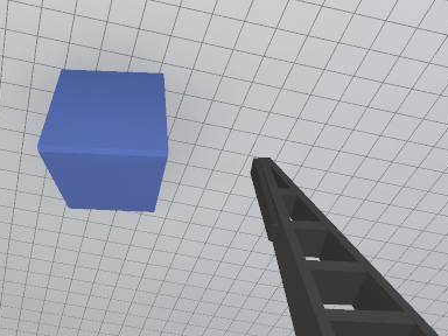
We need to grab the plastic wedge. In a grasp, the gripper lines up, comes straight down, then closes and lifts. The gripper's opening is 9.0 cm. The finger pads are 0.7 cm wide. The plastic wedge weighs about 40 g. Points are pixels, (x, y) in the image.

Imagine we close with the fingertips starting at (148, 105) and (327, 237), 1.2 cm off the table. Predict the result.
A finger hits the plastic wedge on the way in.
